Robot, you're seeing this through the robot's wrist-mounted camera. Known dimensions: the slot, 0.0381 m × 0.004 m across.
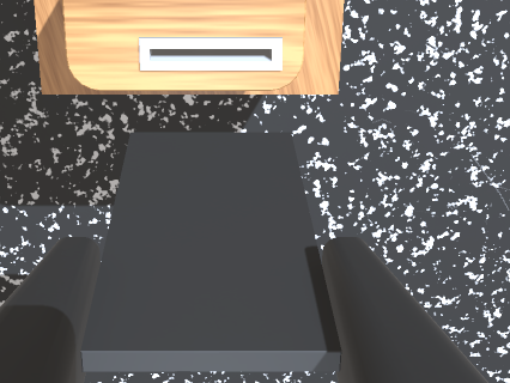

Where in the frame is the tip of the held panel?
(210, 139)
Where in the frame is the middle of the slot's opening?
(210, 54)
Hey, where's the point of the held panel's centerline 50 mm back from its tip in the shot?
(210, 231)
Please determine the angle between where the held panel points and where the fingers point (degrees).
1 deg
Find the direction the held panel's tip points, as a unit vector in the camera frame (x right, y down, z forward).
[0.00, -0.44, 0.90]
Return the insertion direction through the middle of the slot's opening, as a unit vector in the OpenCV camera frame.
[0.00, -0.44, 0.90]
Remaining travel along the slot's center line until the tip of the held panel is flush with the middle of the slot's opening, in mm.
Unclear when looking along the axis: roughly 61 to 91 mm. A look from the side would settle it.
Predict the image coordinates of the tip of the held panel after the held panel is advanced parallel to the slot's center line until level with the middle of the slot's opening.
(210, 54)
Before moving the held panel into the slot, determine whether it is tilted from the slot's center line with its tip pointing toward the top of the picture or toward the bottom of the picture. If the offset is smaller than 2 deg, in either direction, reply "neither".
neither
